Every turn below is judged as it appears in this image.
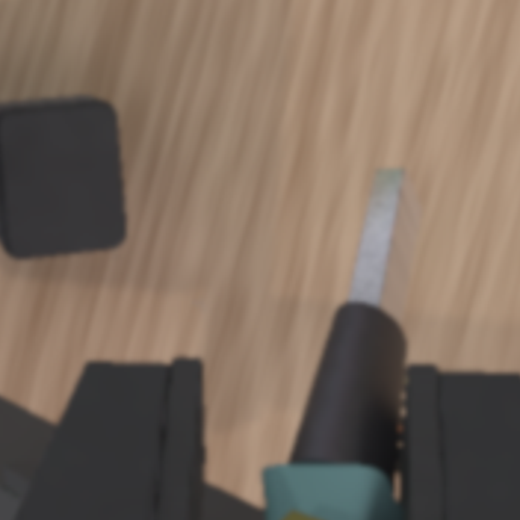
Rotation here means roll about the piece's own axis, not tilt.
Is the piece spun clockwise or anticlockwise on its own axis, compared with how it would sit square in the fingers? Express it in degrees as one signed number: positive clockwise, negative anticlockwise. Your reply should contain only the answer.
-18

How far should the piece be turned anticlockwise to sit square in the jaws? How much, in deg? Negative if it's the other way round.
-18
